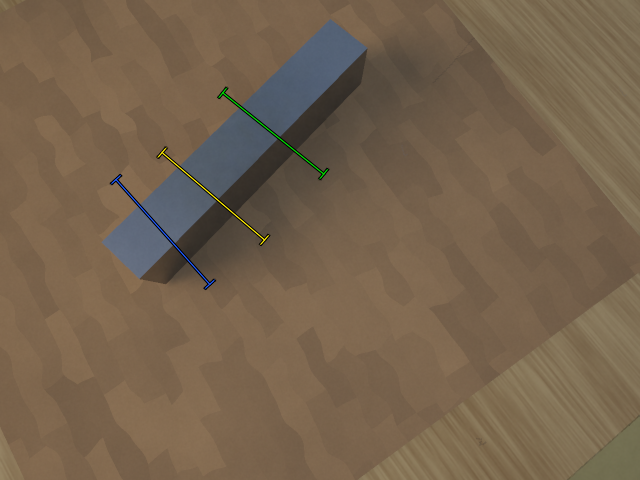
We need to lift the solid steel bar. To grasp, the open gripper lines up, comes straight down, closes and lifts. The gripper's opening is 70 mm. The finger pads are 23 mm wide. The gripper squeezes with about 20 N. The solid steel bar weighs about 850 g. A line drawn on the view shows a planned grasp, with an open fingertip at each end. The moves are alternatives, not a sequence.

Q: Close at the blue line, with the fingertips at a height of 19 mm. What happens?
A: It swings in the fingers, since they grip too far from its center of mass.

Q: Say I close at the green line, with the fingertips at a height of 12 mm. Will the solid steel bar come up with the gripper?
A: Yes.

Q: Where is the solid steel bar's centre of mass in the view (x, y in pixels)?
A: (247, 152)
